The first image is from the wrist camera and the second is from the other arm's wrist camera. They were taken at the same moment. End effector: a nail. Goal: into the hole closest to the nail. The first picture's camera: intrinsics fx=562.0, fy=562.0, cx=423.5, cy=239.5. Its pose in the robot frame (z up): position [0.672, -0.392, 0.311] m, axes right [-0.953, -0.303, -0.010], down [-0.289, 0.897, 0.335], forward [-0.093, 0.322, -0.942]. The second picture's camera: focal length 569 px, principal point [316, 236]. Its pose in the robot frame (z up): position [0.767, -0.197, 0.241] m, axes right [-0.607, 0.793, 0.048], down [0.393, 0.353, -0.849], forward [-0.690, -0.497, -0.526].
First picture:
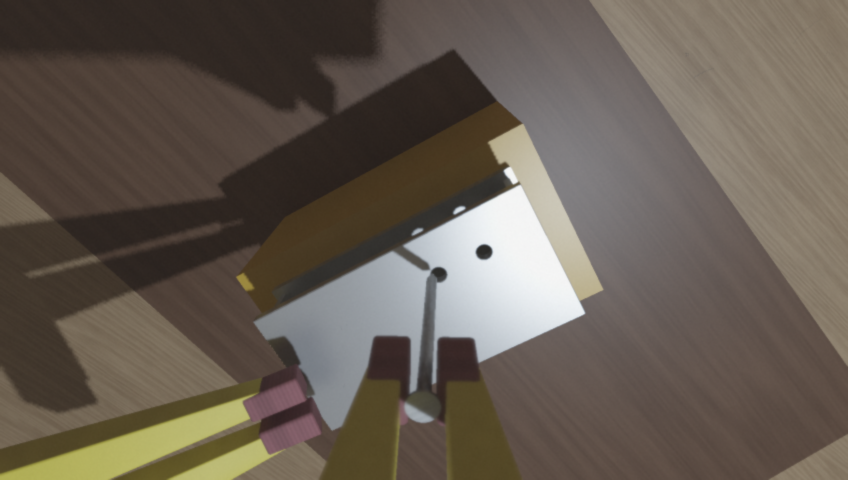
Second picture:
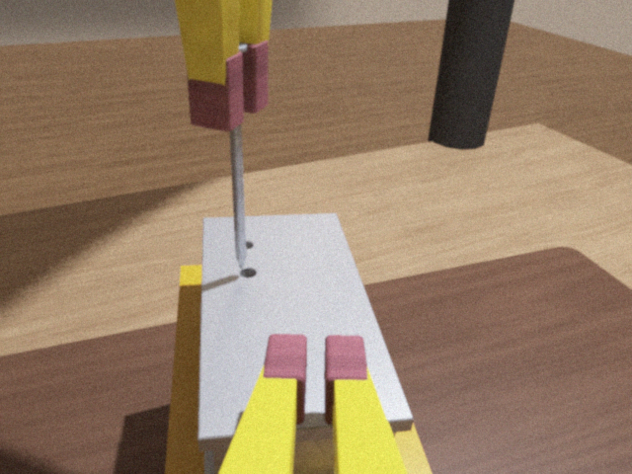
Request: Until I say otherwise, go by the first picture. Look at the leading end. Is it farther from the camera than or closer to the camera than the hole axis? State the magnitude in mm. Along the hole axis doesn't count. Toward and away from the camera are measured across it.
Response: closer, 1 mm
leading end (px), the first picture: [432, 274]
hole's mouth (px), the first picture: [438, 274]
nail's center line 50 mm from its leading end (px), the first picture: [427, 343]
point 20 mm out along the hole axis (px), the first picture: [439, 298]
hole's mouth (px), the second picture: [248, 272]
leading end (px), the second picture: [241, 269]
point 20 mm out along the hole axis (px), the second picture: [247, 225]
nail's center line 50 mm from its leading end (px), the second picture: [235, 140]
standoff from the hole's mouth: 2 mm
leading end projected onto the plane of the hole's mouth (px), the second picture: [241, 275]
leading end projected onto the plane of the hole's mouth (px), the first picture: [432, 271]
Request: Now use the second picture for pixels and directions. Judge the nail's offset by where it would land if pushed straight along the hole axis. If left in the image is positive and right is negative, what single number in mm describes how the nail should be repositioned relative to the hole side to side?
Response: -2 mm
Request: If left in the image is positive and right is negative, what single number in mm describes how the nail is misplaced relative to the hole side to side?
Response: +2 mm
